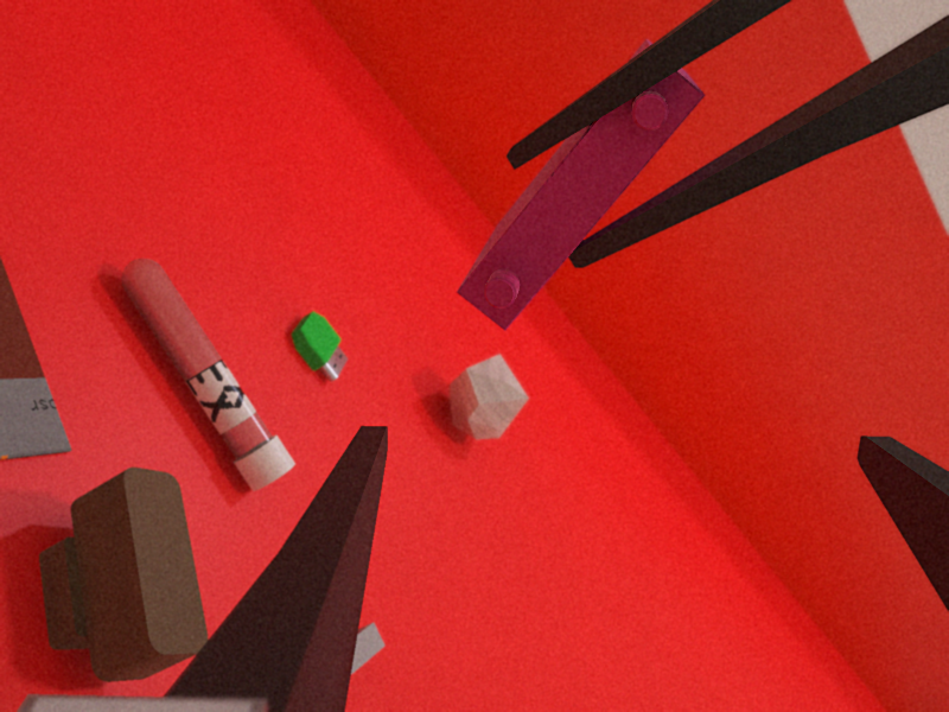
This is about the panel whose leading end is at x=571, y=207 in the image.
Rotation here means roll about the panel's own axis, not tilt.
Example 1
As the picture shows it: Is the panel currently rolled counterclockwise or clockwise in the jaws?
counterclockwise
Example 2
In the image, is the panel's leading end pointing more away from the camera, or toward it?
toward
